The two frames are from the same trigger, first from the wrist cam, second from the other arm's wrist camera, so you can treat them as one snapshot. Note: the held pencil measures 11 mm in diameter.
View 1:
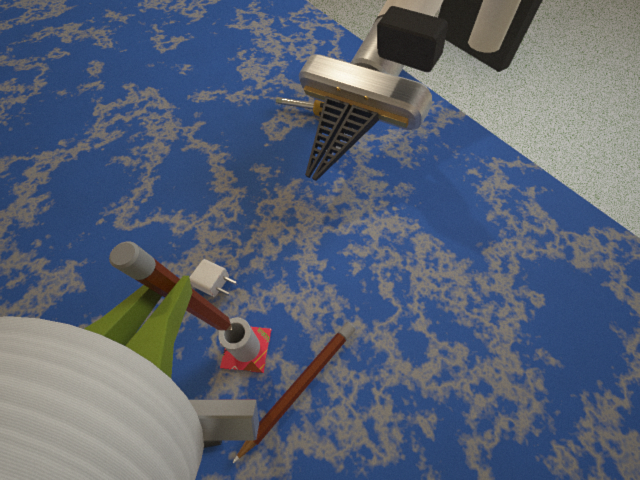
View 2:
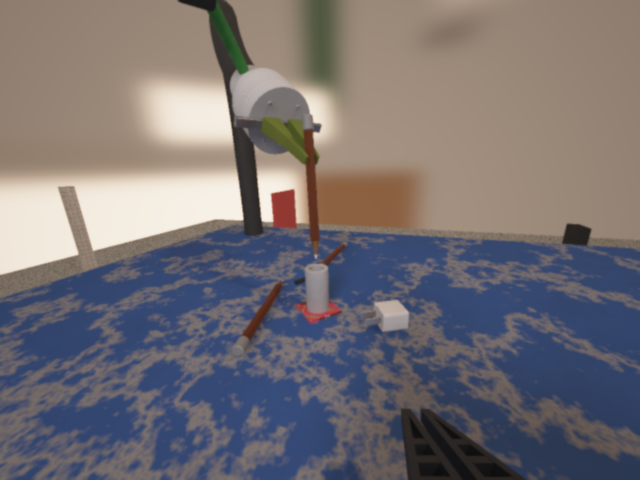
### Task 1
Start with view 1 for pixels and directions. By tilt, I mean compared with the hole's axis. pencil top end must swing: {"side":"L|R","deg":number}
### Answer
{"side":"R","deg":2}
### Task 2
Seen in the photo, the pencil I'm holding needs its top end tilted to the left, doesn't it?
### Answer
No
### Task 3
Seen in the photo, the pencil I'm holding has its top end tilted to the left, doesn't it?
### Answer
Yes
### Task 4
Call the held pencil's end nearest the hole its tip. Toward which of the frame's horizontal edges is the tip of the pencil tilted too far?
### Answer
Toward the top edge
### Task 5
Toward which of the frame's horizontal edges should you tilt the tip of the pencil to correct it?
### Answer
Toward the bottom edge
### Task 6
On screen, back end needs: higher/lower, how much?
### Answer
Higher, 5°
